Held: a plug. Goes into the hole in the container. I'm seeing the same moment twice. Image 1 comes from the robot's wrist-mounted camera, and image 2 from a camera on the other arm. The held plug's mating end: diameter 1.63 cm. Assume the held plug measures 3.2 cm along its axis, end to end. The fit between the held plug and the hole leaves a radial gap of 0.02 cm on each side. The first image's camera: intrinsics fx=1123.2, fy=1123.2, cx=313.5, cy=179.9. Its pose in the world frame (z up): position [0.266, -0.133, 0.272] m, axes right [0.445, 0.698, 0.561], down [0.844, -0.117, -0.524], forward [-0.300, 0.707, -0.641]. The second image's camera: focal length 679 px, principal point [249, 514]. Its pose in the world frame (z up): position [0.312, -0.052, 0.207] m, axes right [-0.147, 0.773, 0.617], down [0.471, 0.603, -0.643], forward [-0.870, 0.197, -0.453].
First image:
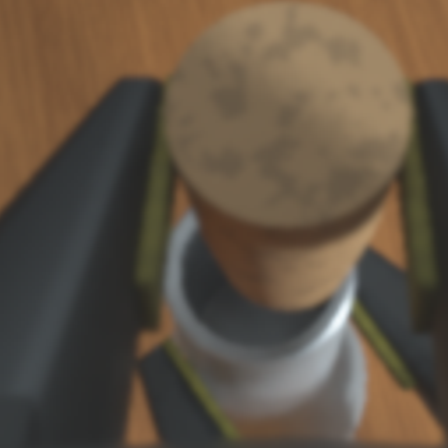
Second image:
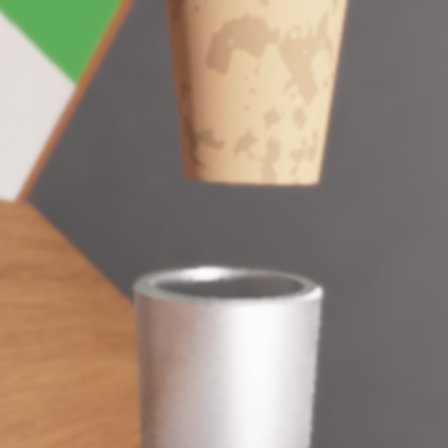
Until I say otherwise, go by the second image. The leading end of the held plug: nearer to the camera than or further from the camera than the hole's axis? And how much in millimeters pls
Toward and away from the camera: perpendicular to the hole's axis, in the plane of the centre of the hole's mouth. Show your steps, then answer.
The second image: leading end at [251, 179], hole at [228, 283]
The first image: leading end at [286, 243], hole at [258, 269]
Let g be the gap along the axis, d the offset away from the second image's camera, and s the offset to the right in the second image
s ≈ 2.1 mm
In the second image it looks 9.8 mm out along the axis: 0.98 g + 0.17 d = 9.8
In the first image it looks 2.4 mm out along the axis: 0.28 g + 0.81 d + 0.51 s = 2.4
Solving: g = 10.3 mm, d = -1.9 mm
Answer: nearer, 1.9 mm
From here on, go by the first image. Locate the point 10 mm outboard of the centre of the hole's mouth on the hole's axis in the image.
[257, 240]
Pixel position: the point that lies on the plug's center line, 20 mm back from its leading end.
[287, 168]
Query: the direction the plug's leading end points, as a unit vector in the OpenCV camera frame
[-0.02, 0.35, 0.94]
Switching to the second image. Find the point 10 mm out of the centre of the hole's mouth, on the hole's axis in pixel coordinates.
[229, 181]
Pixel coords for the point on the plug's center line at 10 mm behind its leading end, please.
[254, 59]
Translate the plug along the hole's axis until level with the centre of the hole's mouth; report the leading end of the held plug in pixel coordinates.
[247, 287]
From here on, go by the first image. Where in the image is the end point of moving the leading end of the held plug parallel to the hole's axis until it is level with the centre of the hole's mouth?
[285, 272]
